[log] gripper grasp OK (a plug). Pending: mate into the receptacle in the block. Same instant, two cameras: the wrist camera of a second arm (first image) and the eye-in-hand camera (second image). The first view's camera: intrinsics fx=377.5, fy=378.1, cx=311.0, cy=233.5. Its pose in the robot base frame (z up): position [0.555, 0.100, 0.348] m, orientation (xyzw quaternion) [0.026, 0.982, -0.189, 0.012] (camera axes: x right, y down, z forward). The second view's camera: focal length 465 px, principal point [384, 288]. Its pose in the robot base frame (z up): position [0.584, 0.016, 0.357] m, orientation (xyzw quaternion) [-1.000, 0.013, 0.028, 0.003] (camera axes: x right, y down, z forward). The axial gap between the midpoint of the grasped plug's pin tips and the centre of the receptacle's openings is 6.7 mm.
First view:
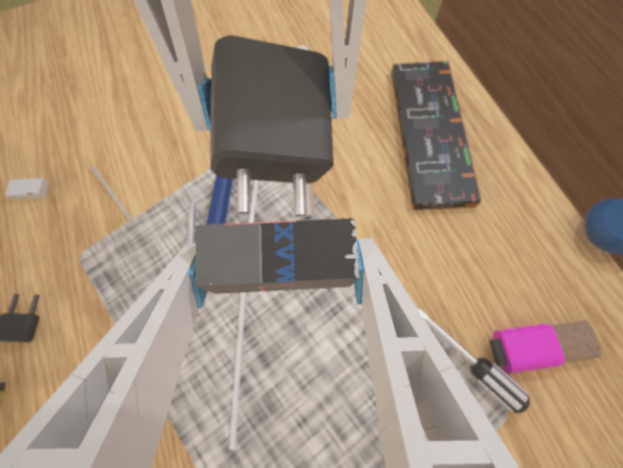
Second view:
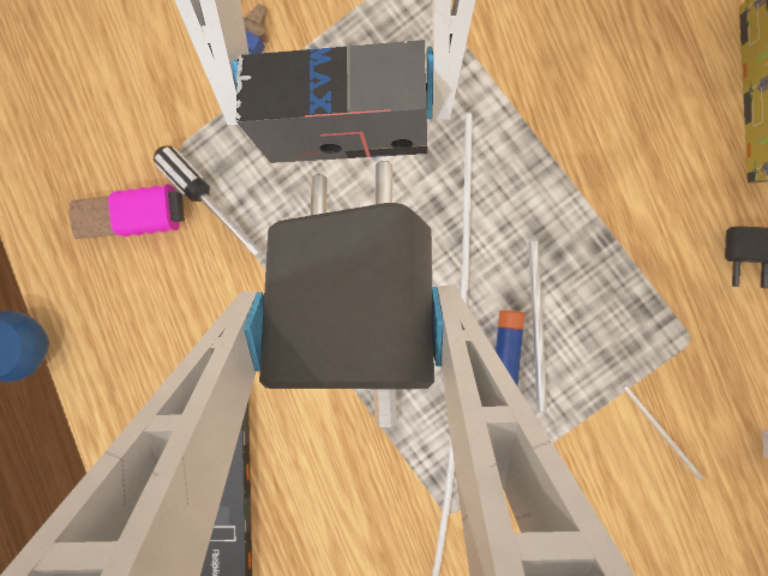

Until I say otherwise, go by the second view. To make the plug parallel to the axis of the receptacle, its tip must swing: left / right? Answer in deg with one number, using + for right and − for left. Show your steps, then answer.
Tip at [350, 170]
50 mm back along its center line: [347, 363]
If it were straight, that would be at [352, 363]
The difference has a component of 5.0 px left
At about 4.12 px/mm, that's 5.0 / 4.12 = 1.2 mm
Its tail end leans asin(1.2 / 50) = 1° that way, so its tip points right
=> -1
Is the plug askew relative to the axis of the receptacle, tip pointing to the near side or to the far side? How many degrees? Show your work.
If it were straight, the plug would be seen about 68° from end-on
It's seen about 64° from end-on
Its tail end leans 68 - 64 = 4° to the near side, so its tip points to the far side
=> Far side, 4 deg
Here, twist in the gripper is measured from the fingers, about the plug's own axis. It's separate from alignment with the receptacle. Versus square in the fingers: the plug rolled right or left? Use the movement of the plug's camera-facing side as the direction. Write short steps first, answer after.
Across its tip, its midline runs from [313, 178] to [391, 162]
Square in the fingers, that would run from [306, 170] to [394, 170]
So it's rolled about 23° left
=> Left
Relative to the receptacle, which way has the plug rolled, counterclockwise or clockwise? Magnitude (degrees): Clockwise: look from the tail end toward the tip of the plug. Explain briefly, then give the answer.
Across its tip, its midline runs from [313, 178] to [391, 162]
Matched to the receptacle, that would run from [307, 172] to [394, 168]
So it's rolled about 18° counterclockwise
=> Counterclockwise, 18 deg
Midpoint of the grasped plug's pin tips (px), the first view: [272, 215]
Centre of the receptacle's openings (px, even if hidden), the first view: [261, 236]
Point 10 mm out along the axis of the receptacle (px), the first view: [260, 207]
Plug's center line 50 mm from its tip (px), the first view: [270, 76]
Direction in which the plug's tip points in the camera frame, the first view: [0.04, 0.98, -0.18]
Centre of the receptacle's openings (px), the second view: [366, 146]
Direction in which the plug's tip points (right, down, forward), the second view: [0.00, -0.98, 0.21]
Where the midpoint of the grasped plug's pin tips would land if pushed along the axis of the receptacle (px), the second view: [350, 146]
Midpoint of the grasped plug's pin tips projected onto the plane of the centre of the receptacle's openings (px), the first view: [273, 235]
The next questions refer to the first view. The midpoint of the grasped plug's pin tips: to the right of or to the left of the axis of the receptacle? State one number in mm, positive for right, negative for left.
4.0
